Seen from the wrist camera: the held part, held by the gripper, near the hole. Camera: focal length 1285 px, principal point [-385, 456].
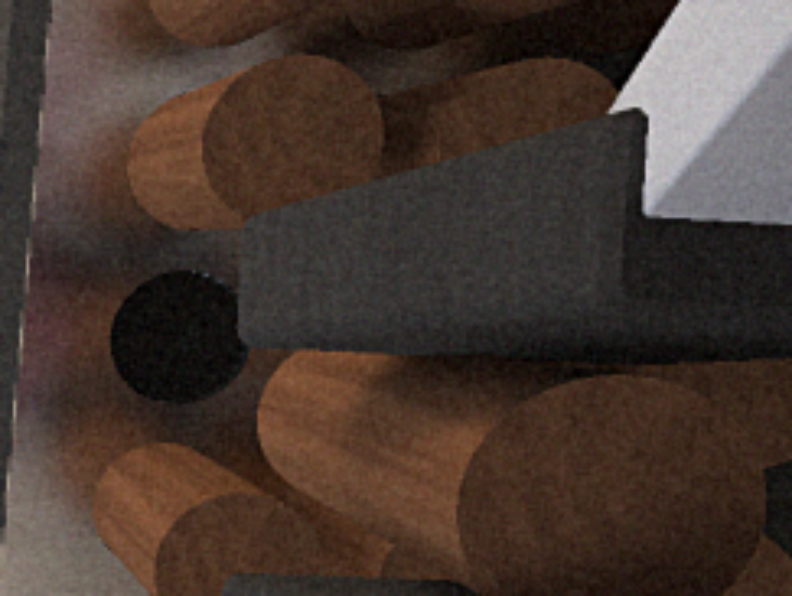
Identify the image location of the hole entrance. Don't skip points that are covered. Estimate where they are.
[180, 338]

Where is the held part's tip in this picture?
[348, 418]

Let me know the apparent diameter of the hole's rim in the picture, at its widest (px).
144 px

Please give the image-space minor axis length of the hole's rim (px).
132 px

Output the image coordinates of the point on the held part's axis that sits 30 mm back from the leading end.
[525, 480]

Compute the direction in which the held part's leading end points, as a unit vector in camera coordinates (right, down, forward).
[0.23, -0.14, 0.96]

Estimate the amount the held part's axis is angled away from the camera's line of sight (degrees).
17°

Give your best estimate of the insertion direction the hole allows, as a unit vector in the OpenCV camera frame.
[0.17, -0.17, 0.97]

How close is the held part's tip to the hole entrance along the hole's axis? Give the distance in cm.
Can't tell exactly when looking along the axis: probably 1.60 to 3.00 cm. A side view would help.

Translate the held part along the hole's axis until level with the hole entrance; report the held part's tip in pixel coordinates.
[242, 381]

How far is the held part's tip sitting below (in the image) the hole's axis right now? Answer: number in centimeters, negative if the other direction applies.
+0.20

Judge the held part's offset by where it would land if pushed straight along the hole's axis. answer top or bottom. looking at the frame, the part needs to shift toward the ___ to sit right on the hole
top

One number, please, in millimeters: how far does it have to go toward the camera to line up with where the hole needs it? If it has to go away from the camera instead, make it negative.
+6.9 mm

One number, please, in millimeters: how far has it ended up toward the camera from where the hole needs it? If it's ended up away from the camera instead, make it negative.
-6.9 mm

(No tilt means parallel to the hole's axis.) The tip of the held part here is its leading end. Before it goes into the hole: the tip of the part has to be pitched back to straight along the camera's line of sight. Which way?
Toward the lens

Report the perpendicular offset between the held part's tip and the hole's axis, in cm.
0.72 cm
